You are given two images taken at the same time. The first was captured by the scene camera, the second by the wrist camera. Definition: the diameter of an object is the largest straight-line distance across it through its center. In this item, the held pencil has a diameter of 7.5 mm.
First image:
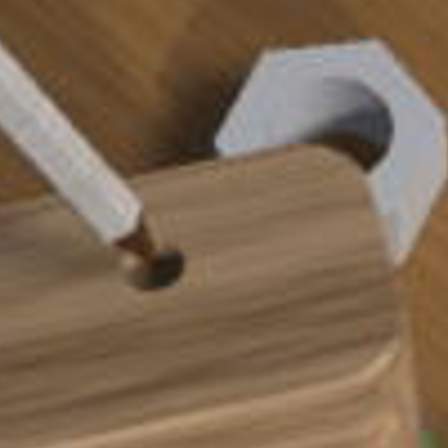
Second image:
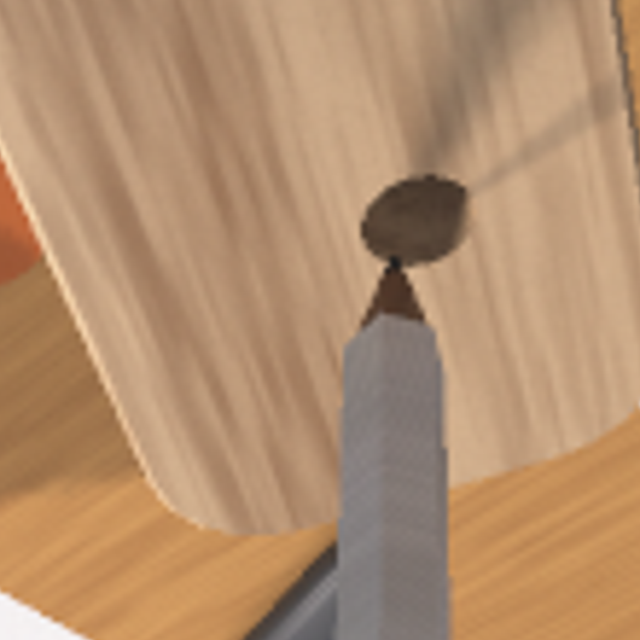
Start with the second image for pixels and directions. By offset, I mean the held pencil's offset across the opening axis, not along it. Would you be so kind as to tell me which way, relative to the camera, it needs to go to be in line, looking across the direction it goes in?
Toward the camera
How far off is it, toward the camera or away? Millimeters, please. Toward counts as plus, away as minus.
-1.0 mm
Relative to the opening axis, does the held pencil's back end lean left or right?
Left
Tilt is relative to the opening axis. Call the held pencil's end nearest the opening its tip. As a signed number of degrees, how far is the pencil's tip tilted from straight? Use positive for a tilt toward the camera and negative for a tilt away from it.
-19°
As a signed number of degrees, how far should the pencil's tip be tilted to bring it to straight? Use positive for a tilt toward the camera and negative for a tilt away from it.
+19°
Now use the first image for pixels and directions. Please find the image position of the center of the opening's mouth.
x=153, y=266
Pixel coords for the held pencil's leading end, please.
x=161, y=268
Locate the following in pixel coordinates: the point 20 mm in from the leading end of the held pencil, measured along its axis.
x=96, y=195
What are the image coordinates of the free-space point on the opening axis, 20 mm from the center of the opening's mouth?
x=133, y=164
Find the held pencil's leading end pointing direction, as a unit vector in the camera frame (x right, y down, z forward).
[0.35, 0.54, 0.77]
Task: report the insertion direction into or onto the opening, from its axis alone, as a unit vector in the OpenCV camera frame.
[0.06, 0.72, 0.69]
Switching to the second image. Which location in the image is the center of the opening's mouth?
x=418, y=222
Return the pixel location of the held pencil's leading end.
x=394, y=259
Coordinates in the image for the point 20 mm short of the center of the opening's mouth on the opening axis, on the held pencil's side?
x=469, y=428
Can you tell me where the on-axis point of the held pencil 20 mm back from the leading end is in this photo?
x=394, y=403
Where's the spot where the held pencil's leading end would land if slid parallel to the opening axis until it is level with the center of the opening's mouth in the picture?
x=390, y=240
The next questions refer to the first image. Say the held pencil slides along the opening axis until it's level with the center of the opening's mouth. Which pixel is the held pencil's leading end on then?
x=163, y=277
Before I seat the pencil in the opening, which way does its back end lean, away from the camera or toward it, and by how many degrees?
Toward the camera, by 7 degrees.
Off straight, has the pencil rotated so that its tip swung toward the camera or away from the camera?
Away from the camera
